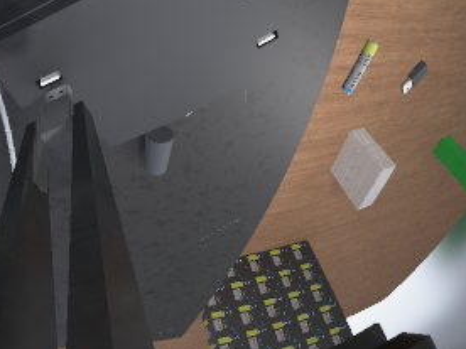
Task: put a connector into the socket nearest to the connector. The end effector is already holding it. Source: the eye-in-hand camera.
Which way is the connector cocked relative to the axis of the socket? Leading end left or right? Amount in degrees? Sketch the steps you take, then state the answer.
Leading end at (58, 91)
30 mm back along its center line: (60, 129)
If it were straight, that would be at (58, 133)
The difference has a component of 1.7 px right
At about 2.52 px/mm, that's 1.7 / 2.52 = 0.7 mm
Its rear end leans asin(0.7 / 30) = 1° that way, so its leading end points left
So: 1 deg left
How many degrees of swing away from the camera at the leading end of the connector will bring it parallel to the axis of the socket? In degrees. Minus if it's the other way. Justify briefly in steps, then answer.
Leading end at (58, 91)
30 mm back along its center line: (60, 129)
If it were straight, that would be at (58, 133)
The difference has a component of 3.7 px towards the camera
At about 1.89 px/mm, that's 3.7 / 1.89 = 2.0 mm
Its rear end leans asin(2.0 / 30) = 4° that way, so its leading end points away from the camera
So: -4
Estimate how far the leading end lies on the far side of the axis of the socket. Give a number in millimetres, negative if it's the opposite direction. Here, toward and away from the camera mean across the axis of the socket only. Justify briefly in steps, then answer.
Leading end at (58, 91), socket at (49, 80)
Gap along the axis ≈ 2.4 mm
Pushed straight in, it lands at (58, 88)
Its miss has a component of 8.5 px away from the camera
Scale that way ≈ 1.78 px/mm
Offset = 8.5 / 1.78 = 4.8 mm
So: 4.8
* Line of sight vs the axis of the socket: 33 deg
